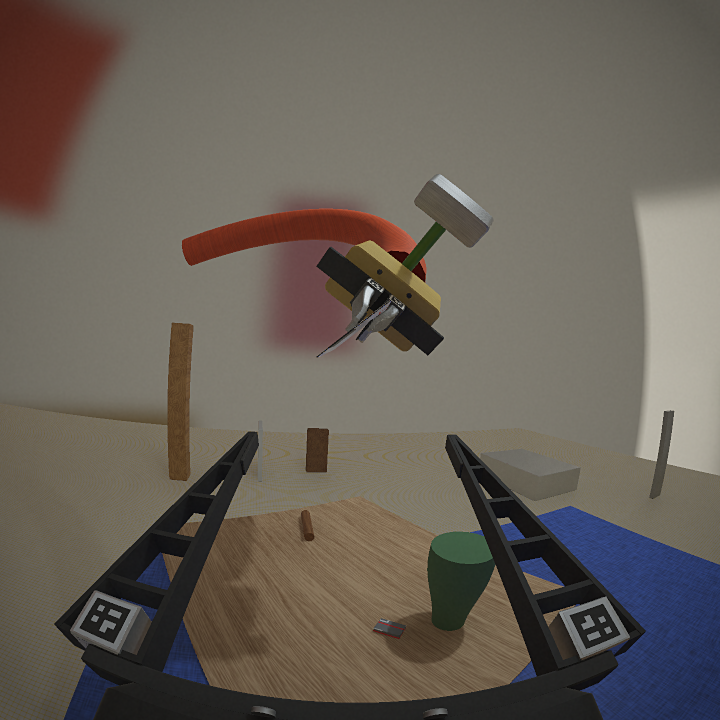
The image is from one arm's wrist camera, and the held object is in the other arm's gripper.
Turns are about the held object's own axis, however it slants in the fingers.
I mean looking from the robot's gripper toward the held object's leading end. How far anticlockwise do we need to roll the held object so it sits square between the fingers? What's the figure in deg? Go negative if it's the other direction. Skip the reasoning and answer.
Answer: -14
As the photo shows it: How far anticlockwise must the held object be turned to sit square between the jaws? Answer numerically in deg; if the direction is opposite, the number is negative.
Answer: 14
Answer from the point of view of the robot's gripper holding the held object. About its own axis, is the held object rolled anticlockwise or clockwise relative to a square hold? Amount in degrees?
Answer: Anticlockwise, 14°
